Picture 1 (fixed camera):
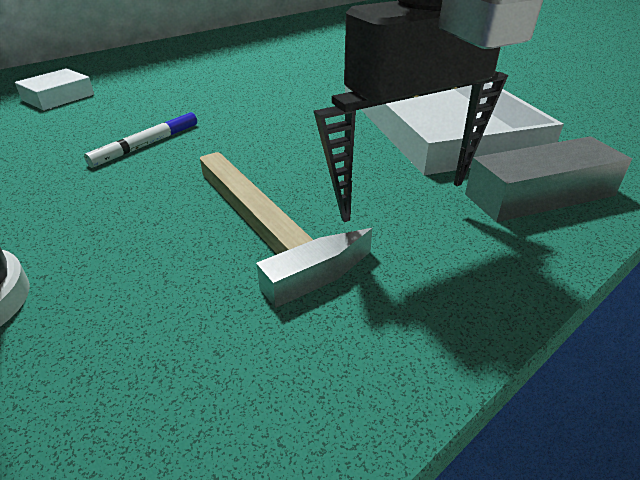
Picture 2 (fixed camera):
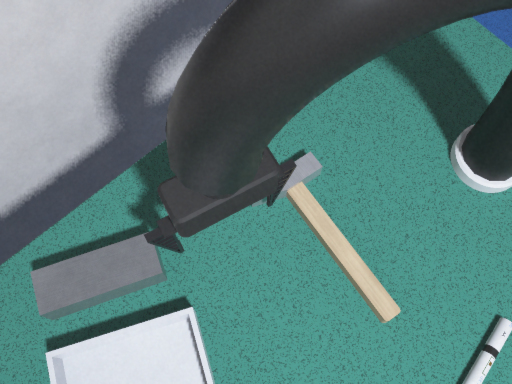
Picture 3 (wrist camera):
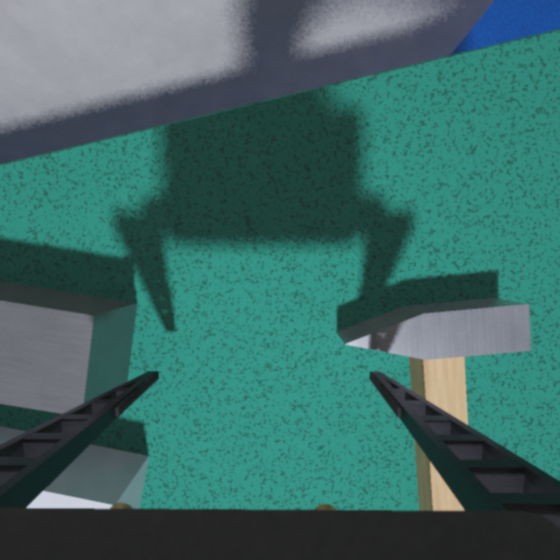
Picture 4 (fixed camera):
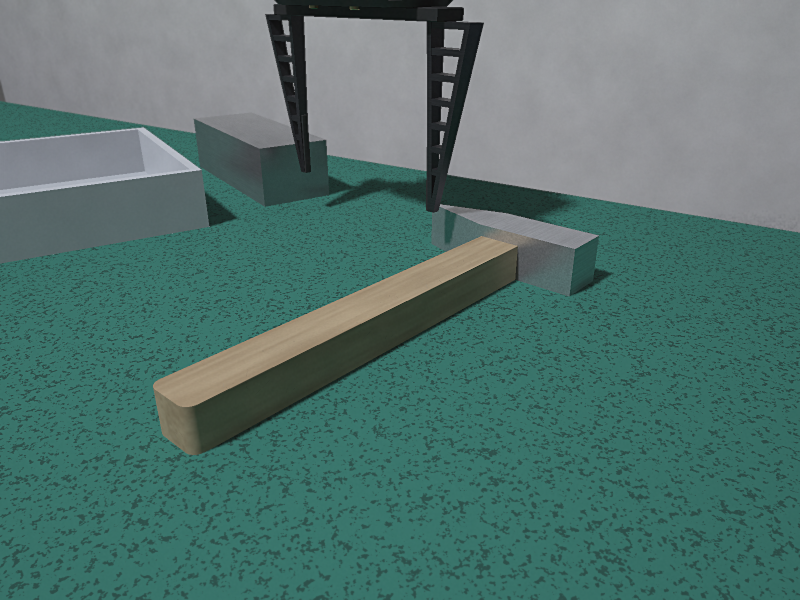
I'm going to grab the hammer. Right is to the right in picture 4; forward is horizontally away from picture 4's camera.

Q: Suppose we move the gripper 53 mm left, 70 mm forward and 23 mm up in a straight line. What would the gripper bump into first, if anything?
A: The steel block
